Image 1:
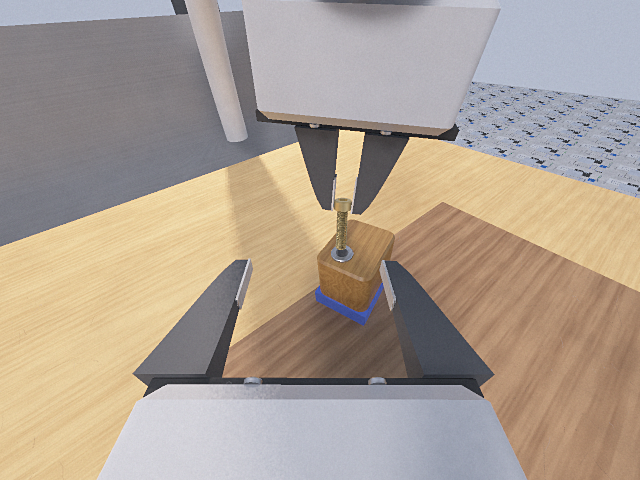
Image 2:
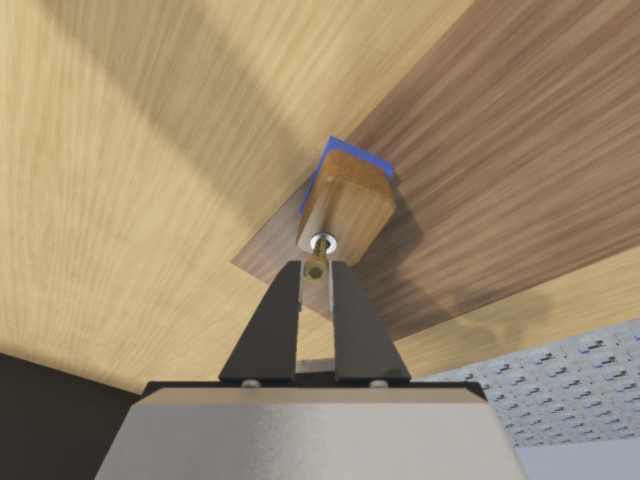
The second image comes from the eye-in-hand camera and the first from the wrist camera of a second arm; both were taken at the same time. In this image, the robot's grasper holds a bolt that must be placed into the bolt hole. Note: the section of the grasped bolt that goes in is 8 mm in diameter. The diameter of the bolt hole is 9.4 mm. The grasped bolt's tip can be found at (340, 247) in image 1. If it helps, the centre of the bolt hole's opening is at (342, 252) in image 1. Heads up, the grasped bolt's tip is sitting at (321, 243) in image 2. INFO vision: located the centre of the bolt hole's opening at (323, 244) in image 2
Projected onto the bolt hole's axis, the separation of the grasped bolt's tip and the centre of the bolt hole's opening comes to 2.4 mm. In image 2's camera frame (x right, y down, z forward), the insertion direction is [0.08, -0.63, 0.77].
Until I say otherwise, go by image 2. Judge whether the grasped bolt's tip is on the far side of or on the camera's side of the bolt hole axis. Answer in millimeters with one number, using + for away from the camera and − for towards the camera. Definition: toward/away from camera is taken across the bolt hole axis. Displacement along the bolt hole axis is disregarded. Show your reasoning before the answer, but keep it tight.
Image 2: tip at (321, 243), bolt hole at (323, 244)
Image 1: tip at (340, 247), bolt hole at (342, 252)
Let g be the gap along the axis, d the offset away from image 2's camera, and s the offset to the right in image 2
s ≈ -1.5 mm
In image 2 it looks -0.4 mm out along the axis: 0.65 g + 0.76 d + 0.01 s = -0.4
In image 1 it looks 3.7 mm out along the axis: 0.68 g - 0.72 d - 0.14 s = 3.7
Solving: g = 2.4 mm, d = -2.6 mm
Final answer: -2.6
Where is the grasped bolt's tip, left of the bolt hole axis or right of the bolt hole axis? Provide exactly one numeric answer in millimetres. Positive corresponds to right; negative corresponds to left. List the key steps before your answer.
Tip at (321, 243), bolt hole at (323, 244)
Gap along the axis ≈ 2.4 mm
Pushed straight in, it lands at (321, 241)
Its miss has a component of 2.3 px left
Scale that way ≈ 1.58 px/mm
Offset = 2.3 / 1.58 = 1.5 mm
Final answer: -1.5
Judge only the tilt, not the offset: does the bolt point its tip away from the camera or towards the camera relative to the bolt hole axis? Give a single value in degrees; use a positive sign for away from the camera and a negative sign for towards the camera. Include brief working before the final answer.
If it were straight, the bolt would be seen about 41° from end-on
It's seen about 23° from end-on
Its tail end leans 41 - 23 = 18° towards the camera, so its tip points away from the camera
Final answer: +18
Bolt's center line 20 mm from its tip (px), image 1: (341, 223)
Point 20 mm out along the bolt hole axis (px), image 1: (342, 233)
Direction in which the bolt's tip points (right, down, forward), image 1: [0.00, 0.90, 0.44]
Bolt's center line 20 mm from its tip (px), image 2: (318, 257)
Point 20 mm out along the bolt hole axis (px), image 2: (321, 266)
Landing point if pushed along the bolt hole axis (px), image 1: (340, 249)
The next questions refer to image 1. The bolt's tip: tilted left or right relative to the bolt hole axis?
Left
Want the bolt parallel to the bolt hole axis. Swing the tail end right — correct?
No
